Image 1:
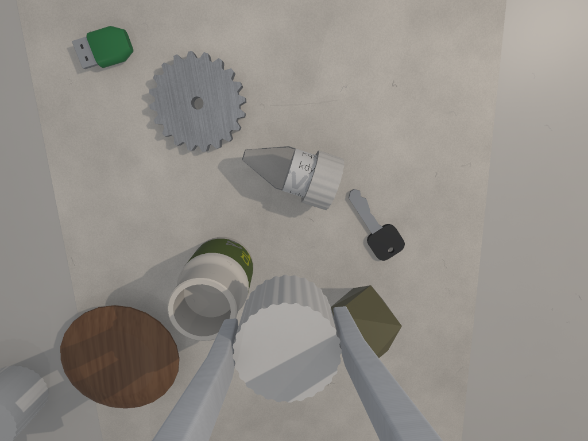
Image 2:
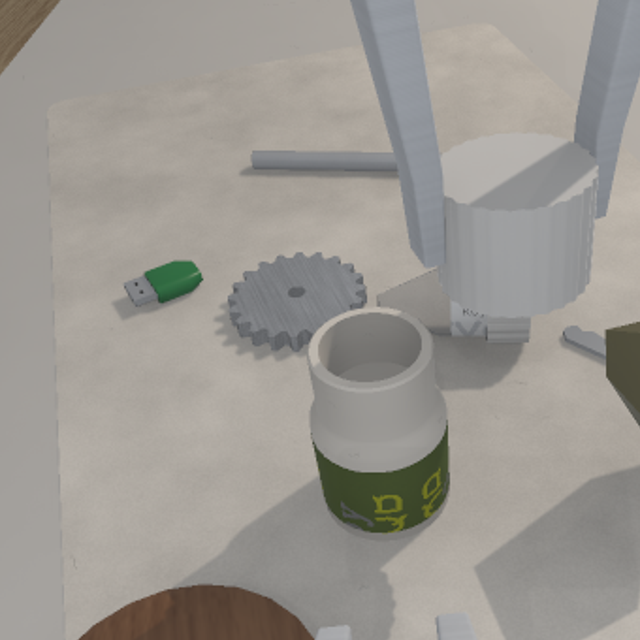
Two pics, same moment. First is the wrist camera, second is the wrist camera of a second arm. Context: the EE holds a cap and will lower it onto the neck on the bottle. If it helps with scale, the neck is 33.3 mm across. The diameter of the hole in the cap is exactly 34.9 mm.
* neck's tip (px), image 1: [202, 310]
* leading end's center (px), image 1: [287, 317]
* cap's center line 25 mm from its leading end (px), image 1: [287, 347]
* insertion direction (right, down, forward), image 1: [-0.03, -0.23, 0.97]
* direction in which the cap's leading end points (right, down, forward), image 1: [-0.02, -0.18, 0.98]
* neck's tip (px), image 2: [369, 345]
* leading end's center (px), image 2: [513, 272]
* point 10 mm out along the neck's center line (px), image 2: [366, 316]
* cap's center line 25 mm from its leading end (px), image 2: [513, 185]
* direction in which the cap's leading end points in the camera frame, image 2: [0.08, 0.74, 0.67]
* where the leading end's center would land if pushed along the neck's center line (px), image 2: [512, 306]
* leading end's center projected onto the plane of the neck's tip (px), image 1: [287, 305]
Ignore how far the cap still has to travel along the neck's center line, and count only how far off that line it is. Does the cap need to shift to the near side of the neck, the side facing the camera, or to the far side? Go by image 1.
far
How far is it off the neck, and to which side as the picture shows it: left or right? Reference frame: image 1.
39.0 mm to the right
